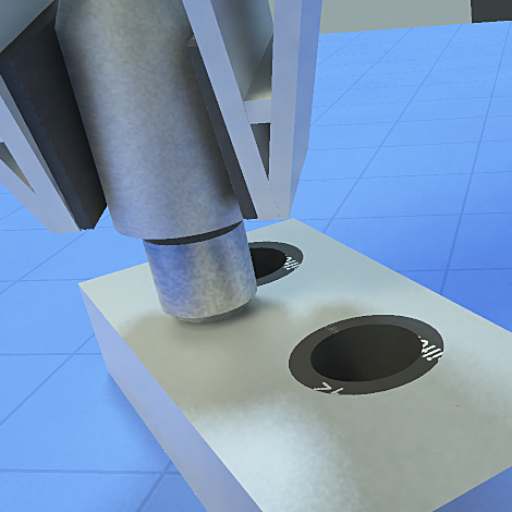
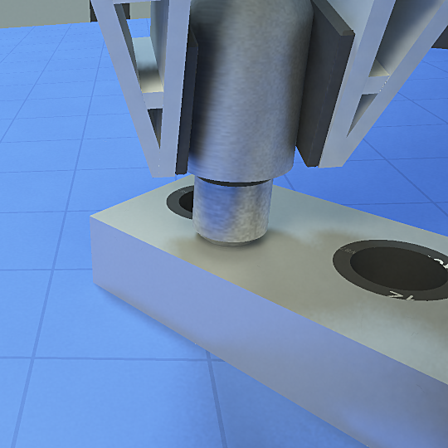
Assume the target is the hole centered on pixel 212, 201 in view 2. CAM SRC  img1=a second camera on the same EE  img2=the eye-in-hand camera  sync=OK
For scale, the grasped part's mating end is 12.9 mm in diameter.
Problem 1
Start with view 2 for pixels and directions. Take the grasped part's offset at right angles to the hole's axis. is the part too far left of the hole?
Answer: no
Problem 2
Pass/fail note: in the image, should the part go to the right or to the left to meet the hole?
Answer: To the left
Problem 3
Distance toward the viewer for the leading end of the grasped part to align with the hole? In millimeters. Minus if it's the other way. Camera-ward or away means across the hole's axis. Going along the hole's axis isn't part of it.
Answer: -14.6
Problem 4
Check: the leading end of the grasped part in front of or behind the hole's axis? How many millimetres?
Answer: 14.6 mm in front
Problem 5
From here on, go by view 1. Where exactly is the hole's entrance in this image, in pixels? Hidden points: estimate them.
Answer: [243, 265]
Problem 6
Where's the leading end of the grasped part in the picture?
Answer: [212, 308]
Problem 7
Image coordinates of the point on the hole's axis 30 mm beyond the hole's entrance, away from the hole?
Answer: [198, 63]
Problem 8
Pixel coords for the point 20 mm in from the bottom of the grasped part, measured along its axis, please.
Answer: [178, 166]
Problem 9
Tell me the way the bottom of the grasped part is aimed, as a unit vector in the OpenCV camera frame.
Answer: [0.07, 0.87, 0.48]
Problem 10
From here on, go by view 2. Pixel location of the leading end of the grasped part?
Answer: [228, 234]
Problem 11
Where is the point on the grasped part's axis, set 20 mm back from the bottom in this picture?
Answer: [237, 126]
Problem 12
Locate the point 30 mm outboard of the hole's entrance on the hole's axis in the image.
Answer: [221, 48]
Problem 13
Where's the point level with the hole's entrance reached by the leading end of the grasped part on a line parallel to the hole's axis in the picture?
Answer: [228, 235]
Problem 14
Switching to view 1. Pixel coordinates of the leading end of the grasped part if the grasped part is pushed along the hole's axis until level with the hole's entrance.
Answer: [213, 309]
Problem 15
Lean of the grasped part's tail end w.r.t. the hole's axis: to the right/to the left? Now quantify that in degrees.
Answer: 0°
